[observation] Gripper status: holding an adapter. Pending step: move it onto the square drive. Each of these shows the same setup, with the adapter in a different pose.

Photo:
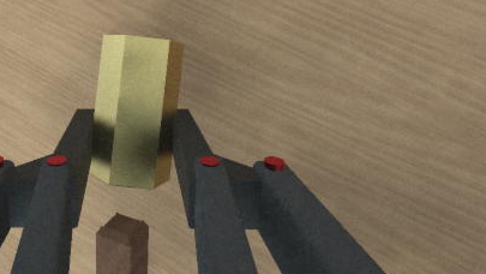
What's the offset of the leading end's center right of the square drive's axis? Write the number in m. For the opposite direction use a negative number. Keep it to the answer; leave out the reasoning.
0.0016

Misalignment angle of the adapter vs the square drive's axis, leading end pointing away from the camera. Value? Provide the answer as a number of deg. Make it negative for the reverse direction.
-10.8
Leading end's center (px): (128, 176)

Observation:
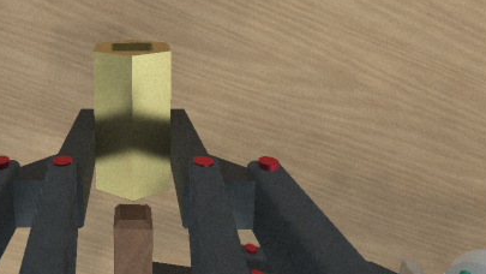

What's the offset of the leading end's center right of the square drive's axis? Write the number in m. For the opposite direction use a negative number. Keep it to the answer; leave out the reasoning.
0.0000

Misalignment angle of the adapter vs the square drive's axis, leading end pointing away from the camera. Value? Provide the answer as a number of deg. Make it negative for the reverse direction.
0.0
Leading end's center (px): (132, 179)

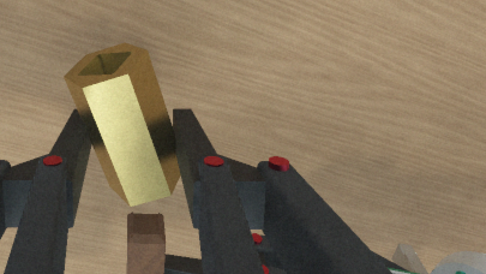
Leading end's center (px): (147, 177)

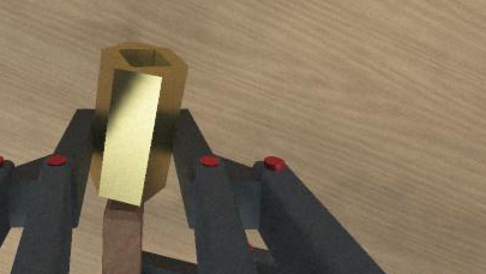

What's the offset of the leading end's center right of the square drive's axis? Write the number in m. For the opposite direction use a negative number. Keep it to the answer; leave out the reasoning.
0.0002

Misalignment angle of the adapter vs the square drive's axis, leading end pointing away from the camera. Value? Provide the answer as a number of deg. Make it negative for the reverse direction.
6.9
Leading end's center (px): (126, 178)

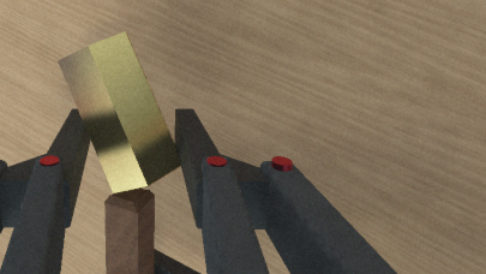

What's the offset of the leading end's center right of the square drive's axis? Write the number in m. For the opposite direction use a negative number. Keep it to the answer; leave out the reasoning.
0.0060

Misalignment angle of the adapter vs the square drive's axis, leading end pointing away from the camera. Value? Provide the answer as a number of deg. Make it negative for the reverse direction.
-12.9
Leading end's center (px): (148, 173)

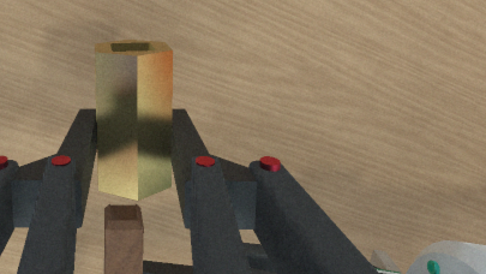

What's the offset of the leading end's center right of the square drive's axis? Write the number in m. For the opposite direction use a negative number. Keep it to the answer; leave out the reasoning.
0.0028

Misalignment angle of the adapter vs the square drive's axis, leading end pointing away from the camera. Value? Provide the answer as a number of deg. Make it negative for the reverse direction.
-1.0
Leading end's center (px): (132, 179)

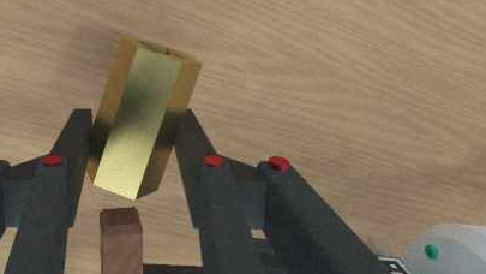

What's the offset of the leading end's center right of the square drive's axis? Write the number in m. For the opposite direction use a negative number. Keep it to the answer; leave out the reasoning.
-0.0004

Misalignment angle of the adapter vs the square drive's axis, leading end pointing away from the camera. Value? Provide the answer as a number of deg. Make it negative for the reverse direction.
-3.0
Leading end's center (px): (118, 176)

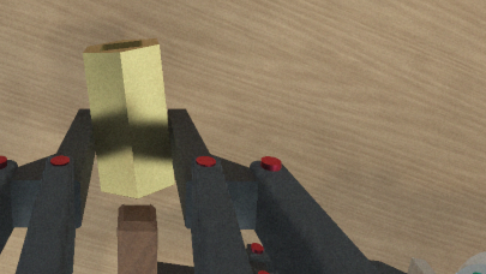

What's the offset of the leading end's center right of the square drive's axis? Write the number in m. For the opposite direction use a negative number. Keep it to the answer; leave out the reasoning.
0.0002

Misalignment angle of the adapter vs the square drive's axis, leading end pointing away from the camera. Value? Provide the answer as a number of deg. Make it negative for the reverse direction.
-4.0
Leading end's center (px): (137, 178)
